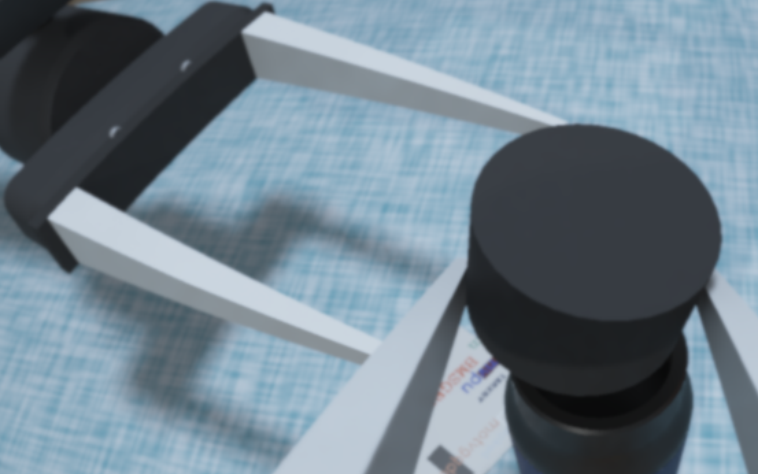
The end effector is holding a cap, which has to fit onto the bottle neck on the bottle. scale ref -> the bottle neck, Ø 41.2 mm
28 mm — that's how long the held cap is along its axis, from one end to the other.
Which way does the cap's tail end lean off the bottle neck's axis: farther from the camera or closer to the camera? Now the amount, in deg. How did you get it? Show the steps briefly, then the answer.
Lower end at [575, 297]
20 mm back along its center line: [591, 238]
If it were straight, that would be at [572, 236]
The difference has a component of 1.2 px closer to the camera
At about 4.12 px/mm, that's 1.2 / 4.12 = 0.3 mm
Its tail end leans asin(0.3 / 20) = 1° that way, so its lower end points farther from the camera
Answer: 1° closer

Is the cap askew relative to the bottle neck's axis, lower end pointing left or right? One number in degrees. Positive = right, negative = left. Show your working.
Lower end at [575, 297]
20 mm back along its center line: [591, 238]
If it were straight, that would be at [572, 236]
The difference has a component of 19.3 px right
At about 5.34 px/mm, that's 19.3 / 5.34 = 3.6 mm
Its tail end leans asin(3.6 / 20) = 10° that way, so its lower end points left
Answer: -10

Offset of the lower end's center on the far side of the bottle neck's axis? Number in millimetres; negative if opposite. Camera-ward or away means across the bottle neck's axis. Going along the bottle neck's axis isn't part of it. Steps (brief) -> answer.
Lower end at [575, 297], bottle neck at [598, 350]
Gap along the axis ≈ 17.0 mm
Pushed straight on, it lands at [577, 339]
Its miss has a component of 11.8 px farther from the camera
Scale that way ≈ 3.77 px/mm
Offset = 11.8 / 3.77 = 3.1 mm
Answer: 3.1

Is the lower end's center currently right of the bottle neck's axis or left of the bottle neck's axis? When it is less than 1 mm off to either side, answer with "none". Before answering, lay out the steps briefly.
Lower end at [575, 297], bottle neck at [598, 350]
Gap along the axis ≈ 17.0 mm
Pushed straight on, it lands at [577, 339]
Its miss has a component of 20.3 px left
Scale that way ≈ 4.4 px/mm
Offset = 20.3 / 4.4 = 4.6 mm
Answer: Left
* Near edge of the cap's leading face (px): [577, 396]
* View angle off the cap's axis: 35°
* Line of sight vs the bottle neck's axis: 30°
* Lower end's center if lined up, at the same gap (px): [598, 309]
